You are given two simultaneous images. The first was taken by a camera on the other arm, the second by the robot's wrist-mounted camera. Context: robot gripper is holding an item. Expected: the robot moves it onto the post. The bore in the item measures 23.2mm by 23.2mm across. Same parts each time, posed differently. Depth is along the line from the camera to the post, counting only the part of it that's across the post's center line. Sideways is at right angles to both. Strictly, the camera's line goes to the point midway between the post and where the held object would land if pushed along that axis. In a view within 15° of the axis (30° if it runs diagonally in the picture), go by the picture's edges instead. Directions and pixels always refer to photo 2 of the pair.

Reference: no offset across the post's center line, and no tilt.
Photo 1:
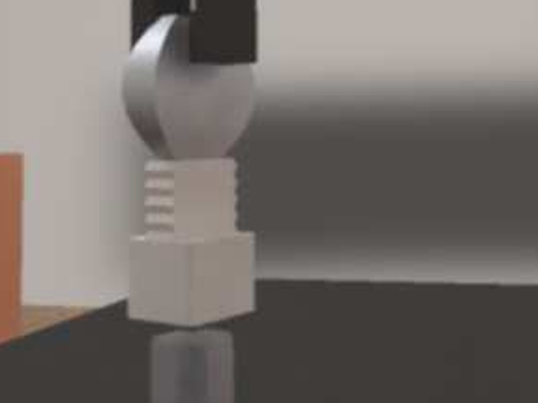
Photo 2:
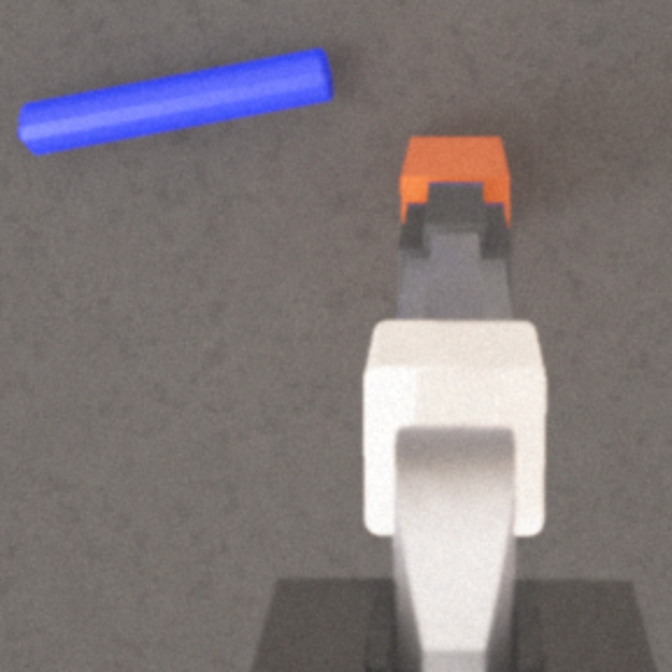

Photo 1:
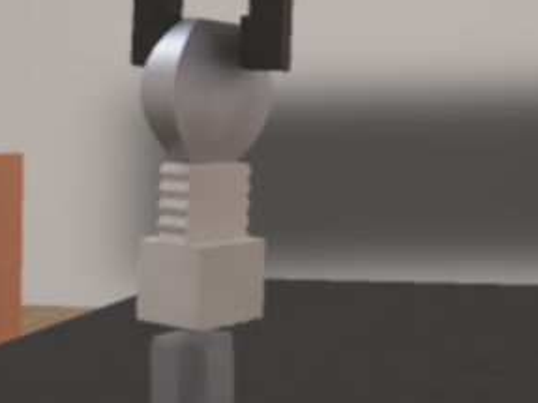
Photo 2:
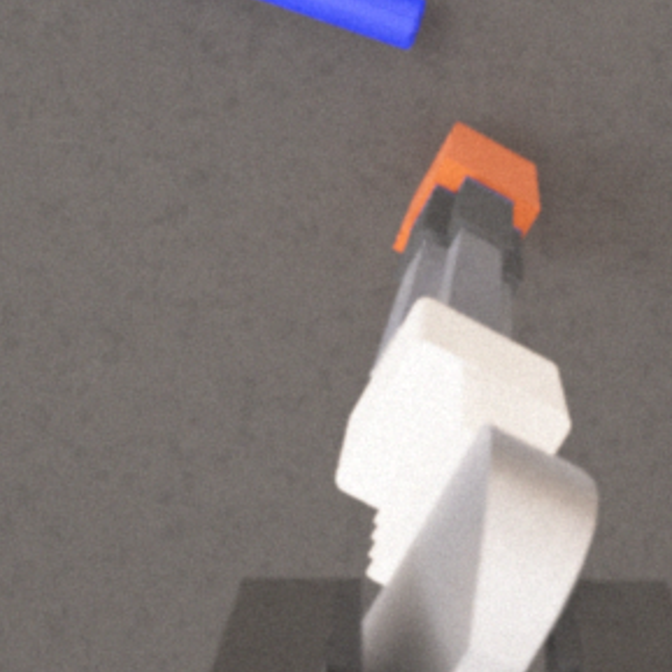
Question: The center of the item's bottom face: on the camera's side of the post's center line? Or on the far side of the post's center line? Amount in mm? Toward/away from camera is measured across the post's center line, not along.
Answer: 0.0 mm

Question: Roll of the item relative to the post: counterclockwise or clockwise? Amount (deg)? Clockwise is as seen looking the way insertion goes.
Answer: 0 degrees

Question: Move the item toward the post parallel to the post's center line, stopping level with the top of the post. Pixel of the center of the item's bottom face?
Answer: (454, 384)

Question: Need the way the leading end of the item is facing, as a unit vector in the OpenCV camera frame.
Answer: [0.01, -0.22, 0.98]

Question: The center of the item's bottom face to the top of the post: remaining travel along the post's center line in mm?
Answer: 6.0 mm

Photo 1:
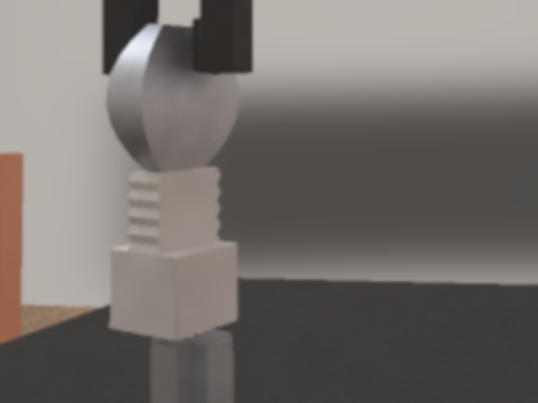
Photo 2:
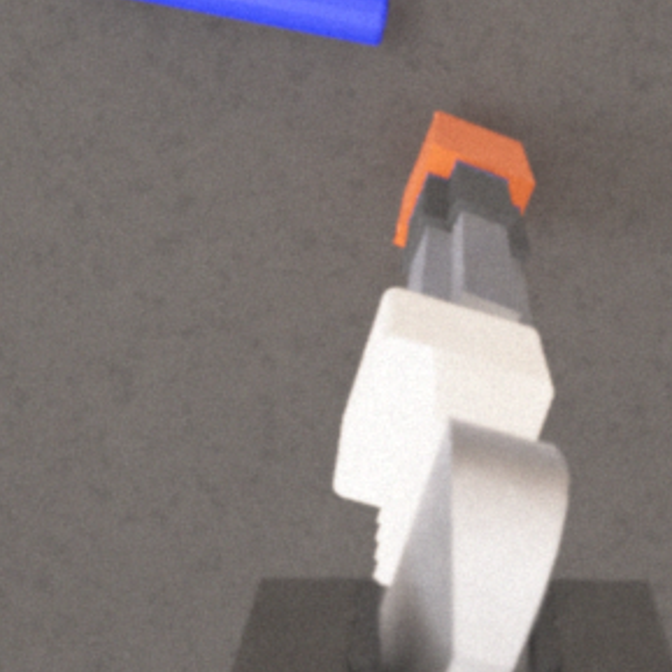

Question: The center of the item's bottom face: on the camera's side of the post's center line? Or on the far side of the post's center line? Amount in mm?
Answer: 1.8 mm to the far side

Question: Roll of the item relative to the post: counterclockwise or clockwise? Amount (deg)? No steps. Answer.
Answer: 4 degrees counterclockwise

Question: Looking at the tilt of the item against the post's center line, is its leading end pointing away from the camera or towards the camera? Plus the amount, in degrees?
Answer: 2 degrees towards

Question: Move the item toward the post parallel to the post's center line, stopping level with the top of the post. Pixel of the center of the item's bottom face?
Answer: (440, 370)

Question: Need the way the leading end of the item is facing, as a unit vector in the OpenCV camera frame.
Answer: [-0.02, -0.26, 0.96]

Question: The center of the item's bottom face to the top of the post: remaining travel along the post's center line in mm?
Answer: 4.3 mm

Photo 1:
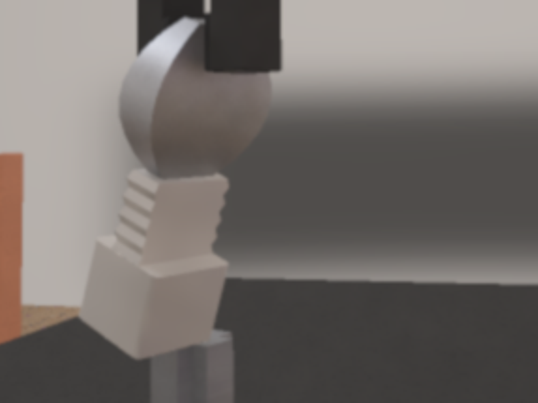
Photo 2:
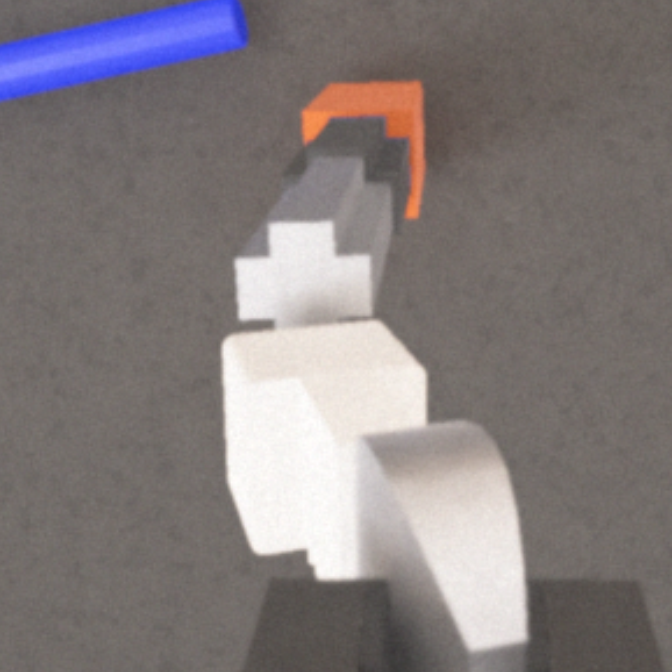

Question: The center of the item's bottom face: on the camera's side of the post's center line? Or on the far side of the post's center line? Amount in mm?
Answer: 17.0 mm to the far side

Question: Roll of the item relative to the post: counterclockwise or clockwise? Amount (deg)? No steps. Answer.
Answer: 2 degrees clockwise

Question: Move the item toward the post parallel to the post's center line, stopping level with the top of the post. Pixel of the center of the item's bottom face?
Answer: (311, 390)

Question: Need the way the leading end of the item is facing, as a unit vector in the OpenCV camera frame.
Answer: [-0.32, -0.21, 0.92]

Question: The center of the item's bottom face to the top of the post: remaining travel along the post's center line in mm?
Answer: 6.4 mm
